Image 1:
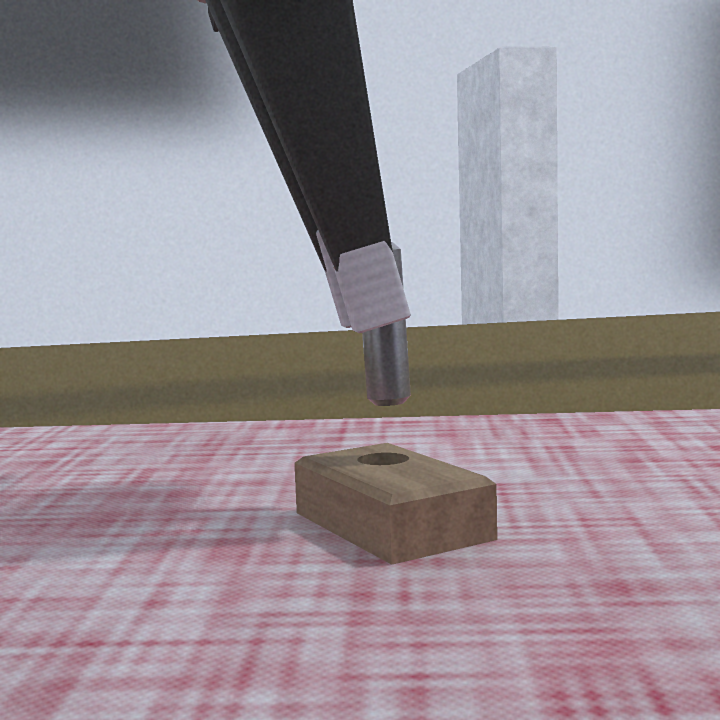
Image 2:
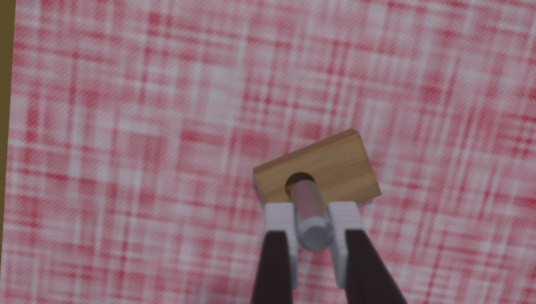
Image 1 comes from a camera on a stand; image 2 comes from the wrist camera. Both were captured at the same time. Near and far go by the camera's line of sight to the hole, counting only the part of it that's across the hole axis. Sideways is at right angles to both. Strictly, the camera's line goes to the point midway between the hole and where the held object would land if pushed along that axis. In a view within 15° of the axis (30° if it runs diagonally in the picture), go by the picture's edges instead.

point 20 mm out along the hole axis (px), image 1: (380, 375)
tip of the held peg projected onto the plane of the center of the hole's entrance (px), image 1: (391, 458)
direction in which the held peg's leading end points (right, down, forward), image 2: [0.01, -0.22, 0.97]
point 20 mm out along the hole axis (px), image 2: (307, 203)
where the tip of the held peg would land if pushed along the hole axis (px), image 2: (301, 182)
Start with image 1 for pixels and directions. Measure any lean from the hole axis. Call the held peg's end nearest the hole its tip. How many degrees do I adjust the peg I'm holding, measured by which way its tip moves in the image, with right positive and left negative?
-2°
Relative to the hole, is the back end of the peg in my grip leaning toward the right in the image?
No
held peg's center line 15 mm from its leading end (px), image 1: (384, 340)
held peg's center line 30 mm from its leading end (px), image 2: (313, 225)
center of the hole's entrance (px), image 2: (300, 187)
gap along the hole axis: 13.2 mm
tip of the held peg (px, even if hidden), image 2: (305, 192)
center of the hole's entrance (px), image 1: (383, 458)
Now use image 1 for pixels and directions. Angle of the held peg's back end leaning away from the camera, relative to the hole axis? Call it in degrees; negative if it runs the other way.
2
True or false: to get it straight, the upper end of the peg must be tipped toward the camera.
True
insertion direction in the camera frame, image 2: [-0.03, -0.19, 0.98]
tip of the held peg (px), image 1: (389, 403)
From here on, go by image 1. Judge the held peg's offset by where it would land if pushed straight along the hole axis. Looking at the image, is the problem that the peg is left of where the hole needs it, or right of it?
It's right of it.
